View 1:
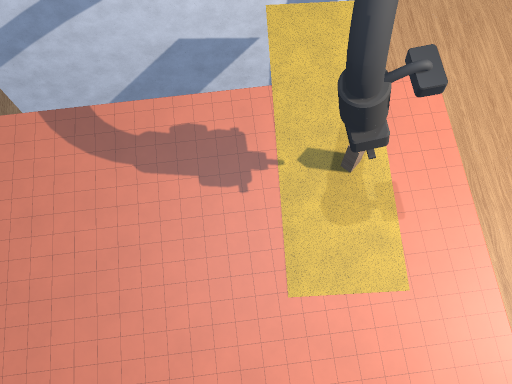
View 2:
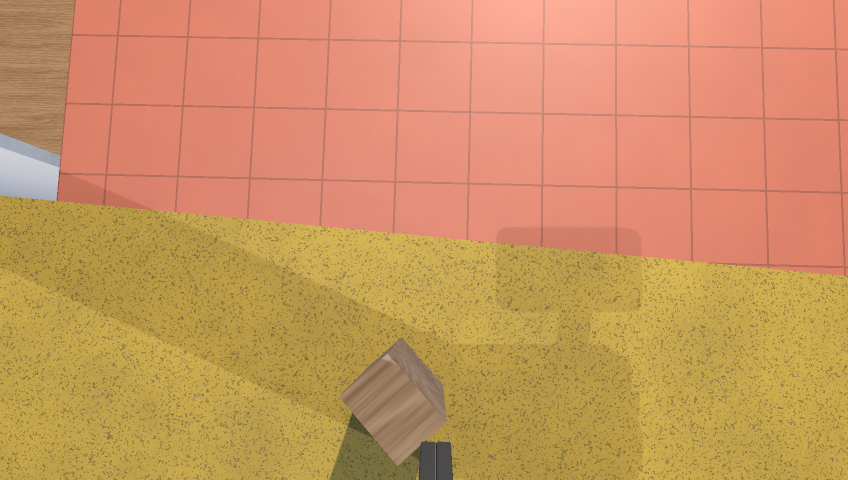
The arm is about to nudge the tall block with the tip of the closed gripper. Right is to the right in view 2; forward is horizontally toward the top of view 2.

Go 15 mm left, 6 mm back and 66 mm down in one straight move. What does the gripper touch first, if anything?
The tall block
